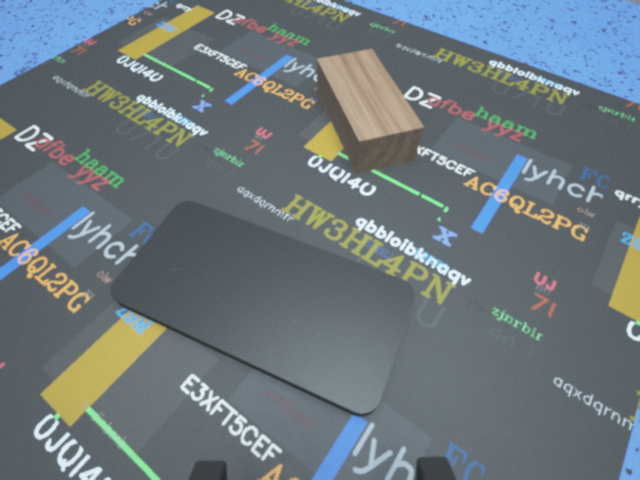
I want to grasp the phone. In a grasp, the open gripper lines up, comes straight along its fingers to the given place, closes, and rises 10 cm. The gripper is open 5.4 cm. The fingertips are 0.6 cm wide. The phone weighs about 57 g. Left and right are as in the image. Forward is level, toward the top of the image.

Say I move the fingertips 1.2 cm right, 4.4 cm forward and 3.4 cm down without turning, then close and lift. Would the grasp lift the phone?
No

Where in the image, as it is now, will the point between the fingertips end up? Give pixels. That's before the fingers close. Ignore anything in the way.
(349, 354)

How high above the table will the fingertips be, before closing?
1.2 cm
